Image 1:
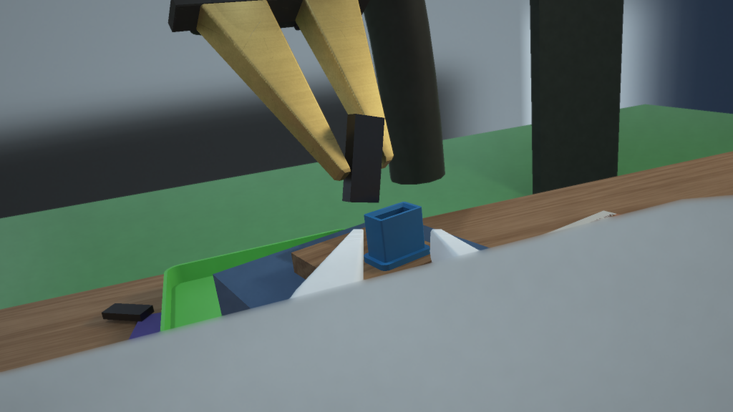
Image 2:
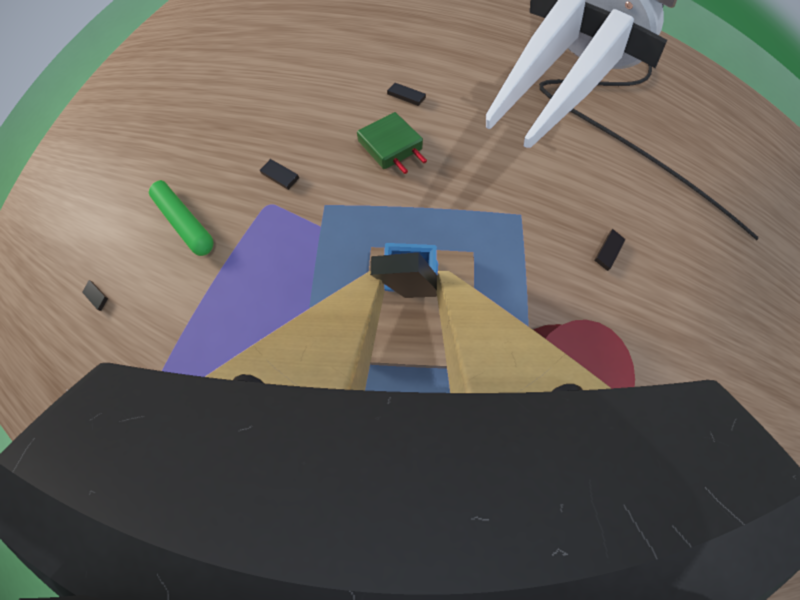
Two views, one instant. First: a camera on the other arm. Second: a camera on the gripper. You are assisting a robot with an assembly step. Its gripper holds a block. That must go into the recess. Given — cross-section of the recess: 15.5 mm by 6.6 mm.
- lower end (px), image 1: (360, 201)
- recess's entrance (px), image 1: (392, 210)
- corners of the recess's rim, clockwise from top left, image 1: (372, 214), (402, 204), (413, 207), (382, 217)
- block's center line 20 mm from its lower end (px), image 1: (363, 153)
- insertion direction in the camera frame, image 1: [0.11, 0.95, 0.31]
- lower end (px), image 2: (423, 289)
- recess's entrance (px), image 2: (410, 257)
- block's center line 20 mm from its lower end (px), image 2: (408, 276)
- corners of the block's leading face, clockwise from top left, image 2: (405, 283), (442, 281), (442, 296), (405, 298)
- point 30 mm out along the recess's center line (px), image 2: (411, 220)
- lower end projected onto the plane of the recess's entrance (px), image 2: (423, 291)
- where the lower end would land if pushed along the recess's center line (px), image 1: (361, 207)

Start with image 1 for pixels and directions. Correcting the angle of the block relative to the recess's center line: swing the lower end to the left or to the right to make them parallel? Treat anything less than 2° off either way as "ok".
right

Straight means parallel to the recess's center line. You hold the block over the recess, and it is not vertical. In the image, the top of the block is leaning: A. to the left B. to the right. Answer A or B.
B

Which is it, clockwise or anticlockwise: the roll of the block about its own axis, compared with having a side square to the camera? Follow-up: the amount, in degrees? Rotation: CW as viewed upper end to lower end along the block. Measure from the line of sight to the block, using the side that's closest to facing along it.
35° anticlockwise

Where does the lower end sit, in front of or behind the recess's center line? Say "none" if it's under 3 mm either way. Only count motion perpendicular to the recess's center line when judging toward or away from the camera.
behind

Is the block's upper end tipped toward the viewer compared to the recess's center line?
no

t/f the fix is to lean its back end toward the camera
true
